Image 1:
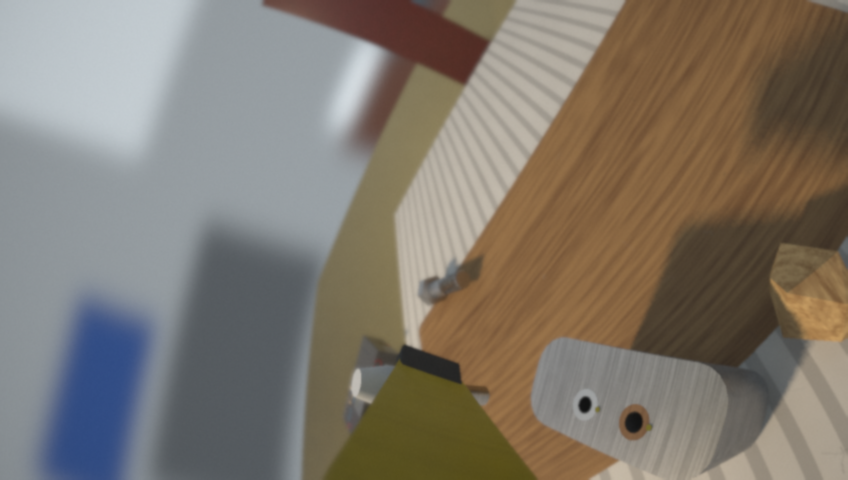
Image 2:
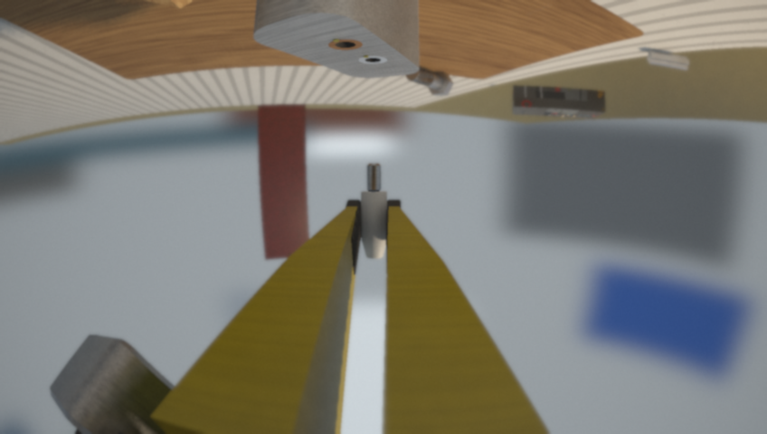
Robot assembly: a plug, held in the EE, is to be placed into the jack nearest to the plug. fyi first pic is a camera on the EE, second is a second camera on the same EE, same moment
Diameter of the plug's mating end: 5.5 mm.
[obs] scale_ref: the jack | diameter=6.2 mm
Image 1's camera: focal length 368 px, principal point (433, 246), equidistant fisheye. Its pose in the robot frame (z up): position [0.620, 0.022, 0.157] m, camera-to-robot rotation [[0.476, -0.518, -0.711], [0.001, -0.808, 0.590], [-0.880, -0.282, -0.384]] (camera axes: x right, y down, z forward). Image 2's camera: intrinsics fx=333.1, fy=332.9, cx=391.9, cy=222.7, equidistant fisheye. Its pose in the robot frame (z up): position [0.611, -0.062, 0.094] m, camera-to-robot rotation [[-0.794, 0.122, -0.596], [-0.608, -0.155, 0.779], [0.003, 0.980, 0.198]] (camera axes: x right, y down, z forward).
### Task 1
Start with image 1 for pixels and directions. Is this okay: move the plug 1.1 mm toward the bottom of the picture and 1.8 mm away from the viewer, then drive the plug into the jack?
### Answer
No. That move goes the wrong way. Swing the plug's back end 2 deg away from the viewer, pivoting on its tip. Move the plug 1.1 mm toward the bottom of the picture and 1.8 mm toward the viewer. Then guide it straight in.
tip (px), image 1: (485, 395)
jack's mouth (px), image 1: (585, 404)
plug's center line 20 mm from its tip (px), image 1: (421, 390)
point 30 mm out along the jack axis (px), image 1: (518, 402)
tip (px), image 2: (373, 163)
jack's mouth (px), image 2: (372, 59)
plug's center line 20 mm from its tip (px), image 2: (374, 214)
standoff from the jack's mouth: 40.6 mm
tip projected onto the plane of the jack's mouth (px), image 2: (373, 61)
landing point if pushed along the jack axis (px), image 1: (581, 401)
